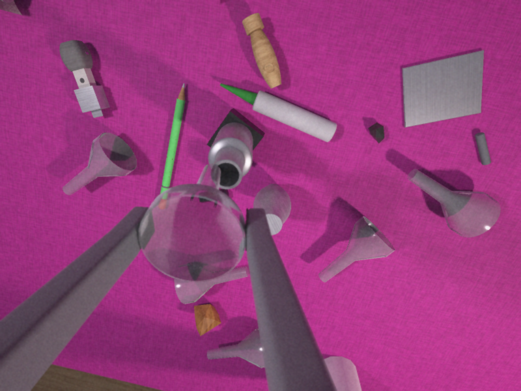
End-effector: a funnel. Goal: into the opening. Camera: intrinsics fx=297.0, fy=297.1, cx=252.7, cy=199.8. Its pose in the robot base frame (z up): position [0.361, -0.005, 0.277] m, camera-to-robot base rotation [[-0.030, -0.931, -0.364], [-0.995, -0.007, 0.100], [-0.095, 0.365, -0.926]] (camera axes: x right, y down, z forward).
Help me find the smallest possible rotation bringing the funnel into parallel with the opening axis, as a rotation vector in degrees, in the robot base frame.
[-1, 2, 0]
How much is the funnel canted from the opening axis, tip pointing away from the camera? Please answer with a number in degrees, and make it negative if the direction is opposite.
-2
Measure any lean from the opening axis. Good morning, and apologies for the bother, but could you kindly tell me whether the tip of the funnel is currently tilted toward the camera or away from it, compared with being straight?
Toward
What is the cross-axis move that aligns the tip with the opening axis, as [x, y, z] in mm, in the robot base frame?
[-2.6, -9.0, -1.0]
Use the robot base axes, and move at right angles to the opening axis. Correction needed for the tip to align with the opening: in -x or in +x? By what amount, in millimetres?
-x, 2.6 mm
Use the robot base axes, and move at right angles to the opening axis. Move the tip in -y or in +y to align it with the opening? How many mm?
-y, 9.0 mm
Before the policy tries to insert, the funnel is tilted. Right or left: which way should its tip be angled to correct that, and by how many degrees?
Right, 2 degrees
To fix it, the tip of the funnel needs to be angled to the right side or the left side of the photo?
It needs to be angled to the right side.
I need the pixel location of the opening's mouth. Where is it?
[226, 175]
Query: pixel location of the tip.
[211, 171]
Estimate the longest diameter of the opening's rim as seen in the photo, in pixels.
26 px
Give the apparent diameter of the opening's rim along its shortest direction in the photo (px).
24 px
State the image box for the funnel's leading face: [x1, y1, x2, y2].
[203, 163, 220, 179]
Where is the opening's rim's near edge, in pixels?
[230, 163]
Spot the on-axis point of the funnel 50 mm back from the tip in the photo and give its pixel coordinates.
[201, 210]
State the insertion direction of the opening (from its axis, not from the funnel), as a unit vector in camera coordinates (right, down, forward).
[0.01, -0.43, 0.90]
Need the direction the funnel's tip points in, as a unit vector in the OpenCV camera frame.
[-0.02, -0.46, 0.89]
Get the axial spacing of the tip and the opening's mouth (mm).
0.4 mm
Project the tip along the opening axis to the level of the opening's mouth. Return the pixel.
[212, 171]
